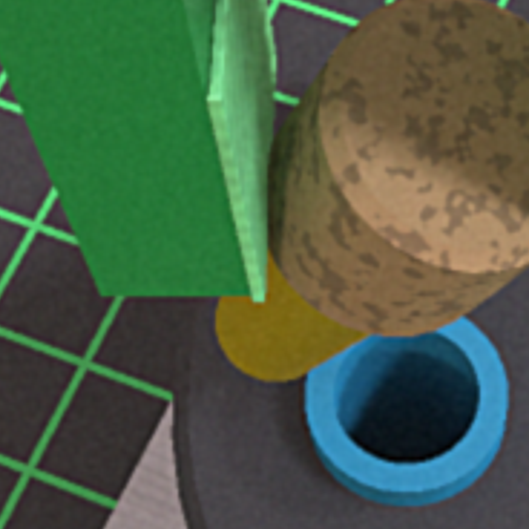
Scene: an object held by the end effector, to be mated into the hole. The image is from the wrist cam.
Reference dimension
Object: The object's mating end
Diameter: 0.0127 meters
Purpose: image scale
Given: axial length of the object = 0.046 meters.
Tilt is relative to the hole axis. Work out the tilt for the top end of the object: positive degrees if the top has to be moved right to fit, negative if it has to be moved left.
-18°
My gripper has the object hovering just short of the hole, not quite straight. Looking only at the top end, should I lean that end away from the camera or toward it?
Away from the camera.
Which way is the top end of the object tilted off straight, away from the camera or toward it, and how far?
Toward the camera, 10 degrees
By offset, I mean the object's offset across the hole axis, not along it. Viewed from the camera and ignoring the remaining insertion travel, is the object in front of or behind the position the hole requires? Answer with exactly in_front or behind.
behind
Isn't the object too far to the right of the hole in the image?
No
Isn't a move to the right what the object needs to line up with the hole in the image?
Yes
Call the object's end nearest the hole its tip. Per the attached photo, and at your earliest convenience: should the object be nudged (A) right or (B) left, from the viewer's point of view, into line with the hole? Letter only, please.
A
